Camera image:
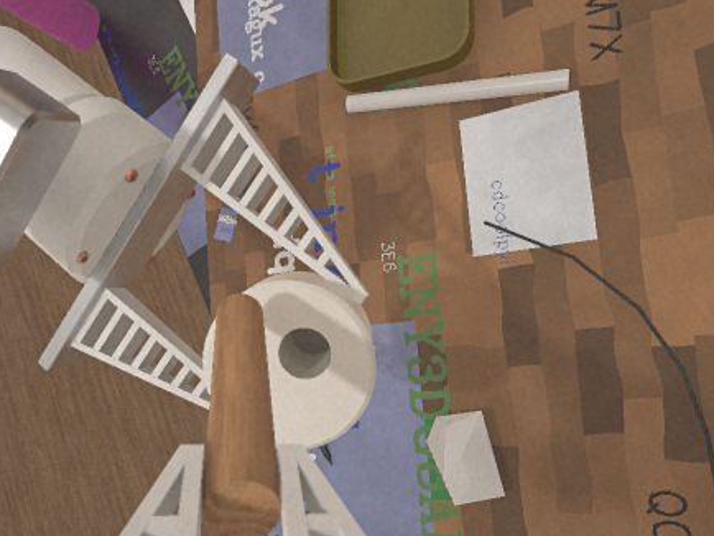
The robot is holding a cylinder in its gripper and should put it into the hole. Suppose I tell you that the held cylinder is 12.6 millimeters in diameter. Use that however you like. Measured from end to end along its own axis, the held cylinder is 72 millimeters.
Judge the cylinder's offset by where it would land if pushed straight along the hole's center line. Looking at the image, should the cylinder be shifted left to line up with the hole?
No
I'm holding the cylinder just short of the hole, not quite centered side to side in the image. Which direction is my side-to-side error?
Leftward.
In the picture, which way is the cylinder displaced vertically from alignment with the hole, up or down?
Up
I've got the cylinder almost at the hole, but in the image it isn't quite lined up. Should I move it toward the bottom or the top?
bottom
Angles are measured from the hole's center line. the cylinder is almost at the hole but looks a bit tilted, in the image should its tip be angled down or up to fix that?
its tip should be angled down.
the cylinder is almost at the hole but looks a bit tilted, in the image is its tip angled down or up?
its tip is angled up.
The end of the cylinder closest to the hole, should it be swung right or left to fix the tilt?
It should be swung right.
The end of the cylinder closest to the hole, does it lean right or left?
It leans left.
